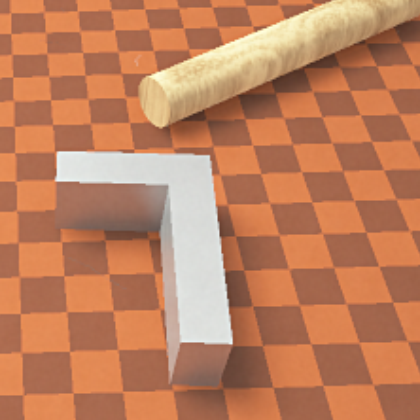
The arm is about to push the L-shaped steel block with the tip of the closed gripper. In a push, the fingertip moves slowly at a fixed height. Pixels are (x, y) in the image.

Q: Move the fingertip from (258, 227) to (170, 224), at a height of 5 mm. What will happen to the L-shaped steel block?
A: It slides, and turns counterclockwise by about 25° (seen from above).
